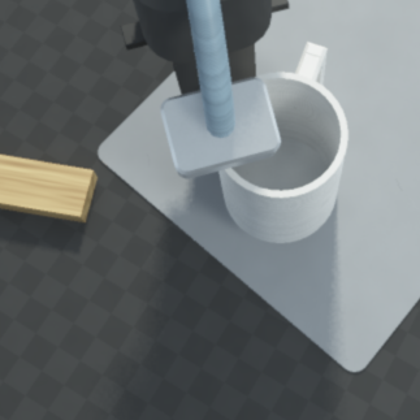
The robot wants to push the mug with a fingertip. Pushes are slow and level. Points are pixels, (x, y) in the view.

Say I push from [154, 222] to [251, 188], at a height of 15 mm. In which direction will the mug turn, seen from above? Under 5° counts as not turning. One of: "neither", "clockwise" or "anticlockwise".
neither
